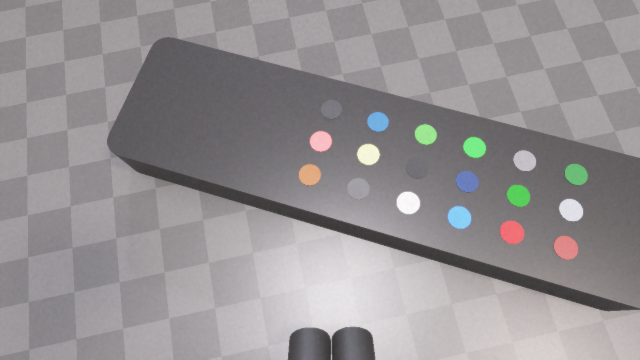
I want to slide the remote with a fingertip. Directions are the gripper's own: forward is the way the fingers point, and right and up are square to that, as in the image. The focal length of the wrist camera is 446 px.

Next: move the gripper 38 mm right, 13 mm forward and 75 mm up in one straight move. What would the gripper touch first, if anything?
Nothing

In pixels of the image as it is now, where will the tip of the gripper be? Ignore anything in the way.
(476, 86)
